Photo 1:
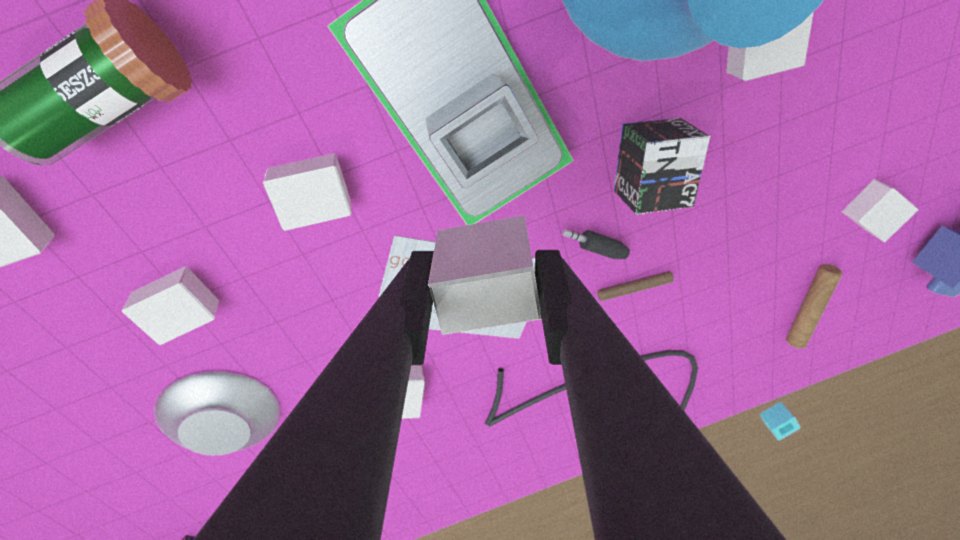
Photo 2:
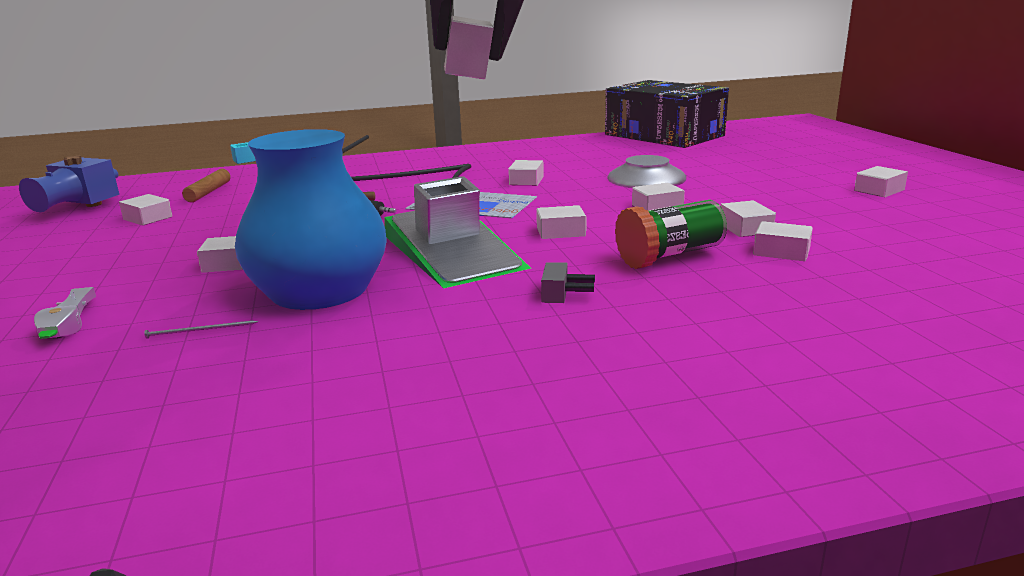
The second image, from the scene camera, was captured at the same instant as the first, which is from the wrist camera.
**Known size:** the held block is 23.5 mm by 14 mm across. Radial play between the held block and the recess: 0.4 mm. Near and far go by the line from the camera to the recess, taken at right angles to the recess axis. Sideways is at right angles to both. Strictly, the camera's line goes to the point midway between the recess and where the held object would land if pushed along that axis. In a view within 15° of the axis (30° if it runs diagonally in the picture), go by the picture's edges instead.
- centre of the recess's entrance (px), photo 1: (484, 138)
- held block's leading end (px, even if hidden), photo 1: (485, 244)
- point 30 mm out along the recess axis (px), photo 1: (498, 161)
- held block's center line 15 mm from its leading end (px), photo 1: (485, 271)
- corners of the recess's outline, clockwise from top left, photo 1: (446, 140), (502, 103), (522, 137), (468, 172)
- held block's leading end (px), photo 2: (464, 73)
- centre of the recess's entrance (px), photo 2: (446, 187)
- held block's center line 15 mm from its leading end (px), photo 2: (468, 47)
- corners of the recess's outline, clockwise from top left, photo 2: (423, 185), (459, 179), (469, 188), (432, 194)
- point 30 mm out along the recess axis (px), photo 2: (445, 140)
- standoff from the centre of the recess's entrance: 66.3 mm
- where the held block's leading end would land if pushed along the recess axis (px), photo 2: (464, 180)
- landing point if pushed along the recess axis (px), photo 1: (460, 173)

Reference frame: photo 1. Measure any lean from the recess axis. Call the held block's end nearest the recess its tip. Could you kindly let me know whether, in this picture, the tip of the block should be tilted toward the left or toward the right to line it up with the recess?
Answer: The tip should be tilted toward the left.

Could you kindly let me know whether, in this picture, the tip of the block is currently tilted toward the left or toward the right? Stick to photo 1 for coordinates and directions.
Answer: The tip is tilted toward the right.

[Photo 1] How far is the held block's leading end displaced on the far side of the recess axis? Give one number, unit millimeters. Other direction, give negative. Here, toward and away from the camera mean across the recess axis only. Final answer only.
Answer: 7.7

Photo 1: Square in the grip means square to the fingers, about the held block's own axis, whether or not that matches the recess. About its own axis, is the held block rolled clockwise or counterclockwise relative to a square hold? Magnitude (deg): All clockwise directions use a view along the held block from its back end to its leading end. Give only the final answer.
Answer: counterclockwise, 10 degrees

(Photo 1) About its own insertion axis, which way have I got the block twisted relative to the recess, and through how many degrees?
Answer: Clockwise, through 21 degrees.

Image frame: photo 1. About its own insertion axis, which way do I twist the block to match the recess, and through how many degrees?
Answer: Counterclockwise, through 21 degrees.

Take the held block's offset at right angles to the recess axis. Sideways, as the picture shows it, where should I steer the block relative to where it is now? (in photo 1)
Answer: Further right

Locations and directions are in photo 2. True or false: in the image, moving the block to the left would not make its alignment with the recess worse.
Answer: True

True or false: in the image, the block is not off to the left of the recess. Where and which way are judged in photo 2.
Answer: True
